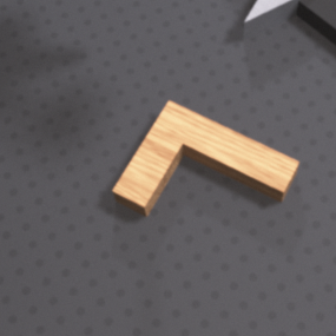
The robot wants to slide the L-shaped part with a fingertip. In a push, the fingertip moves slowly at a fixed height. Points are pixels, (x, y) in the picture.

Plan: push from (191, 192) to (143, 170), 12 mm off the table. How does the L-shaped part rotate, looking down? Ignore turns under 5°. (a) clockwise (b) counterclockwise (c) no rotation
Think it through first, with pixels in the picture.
In the picture, it goes mostly left.
The center of mass is at (199, 158).
The push's line passes below the center of mass.
Pushing left, below the center of mass, turns it clockwise.
Answer: a
